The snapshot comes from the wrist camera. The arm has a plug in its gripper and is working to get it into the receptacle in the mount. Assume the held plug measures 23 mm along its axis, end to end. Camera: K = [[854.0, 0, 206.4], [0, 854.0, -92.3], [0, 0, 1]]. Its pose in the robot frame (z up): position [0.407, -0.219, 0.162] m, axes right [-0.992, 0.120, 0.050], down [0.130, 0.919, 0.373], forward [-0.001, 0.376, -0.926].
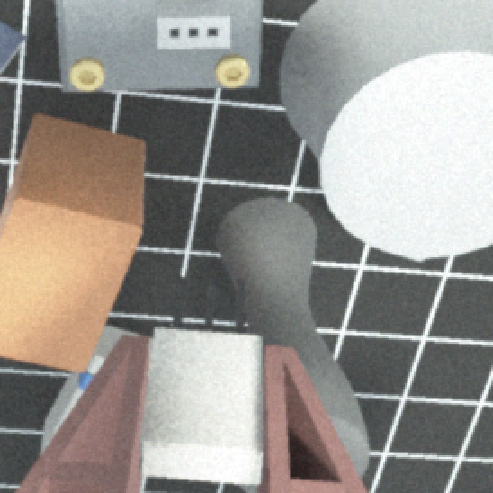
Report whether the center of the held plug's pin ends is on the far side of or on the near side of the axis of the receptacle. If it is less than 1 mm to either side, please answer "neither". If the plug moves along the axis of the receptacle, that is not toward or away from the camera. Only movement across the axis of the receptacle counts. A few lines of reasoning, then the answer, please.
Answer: Tip at [211, 281], receptacle at [193, 32]
Gap along the axis ≈ 58.5 mm
Pushed straight in, it lands at [193, 32]
Its miss has a component of 0.9 px to the near side
Scale that way ≈ 4.78 px/mm
Offset = 0.9 / 4.78 = 0.2 mm
Answer: neither
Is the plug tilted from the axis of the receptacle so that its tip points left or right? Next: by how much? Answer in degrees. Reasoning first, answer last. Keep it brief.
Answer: Tip at [211, 281]
20 mm back along its center line: [201, 437]
If it were straight, that would be at [222, 441]
The difference has a component of 20.2 px left
At about 10.28 px/mm, that's 20.2 / 10.28 = 2.0 mm
Its tail end leans asin(2.0 / 20) = 6° that way, so its tip points right
Answer: right, 6°
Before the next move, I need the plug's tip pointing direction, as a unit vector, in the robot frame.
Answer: [-0.10, 0.03, -0.99]
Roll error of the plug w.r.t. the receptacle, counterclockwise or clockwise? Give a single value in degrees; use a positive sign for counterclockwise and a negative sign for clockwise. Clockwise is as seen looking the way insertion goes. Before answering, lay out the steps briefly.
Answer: Across its tip, its midline runs from [177, 278] to [245, 283]
Matched to the receptacle, that would run from [177, 279] to [245, 282]
So it's rolled about 2° clockwise
Answer: -2
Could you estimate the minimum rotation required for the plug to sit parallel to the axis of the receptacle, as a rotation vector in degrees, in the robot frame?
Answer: [-2, -6, 0]
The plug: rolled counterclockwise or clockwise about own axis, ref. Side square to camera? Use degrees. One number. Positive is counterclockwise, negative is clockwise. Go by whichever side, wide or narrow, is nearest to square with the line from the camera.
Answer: 0
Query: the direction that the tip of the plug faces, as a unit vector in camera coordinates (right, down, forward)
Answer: [0.05, -0.35, 0.93]
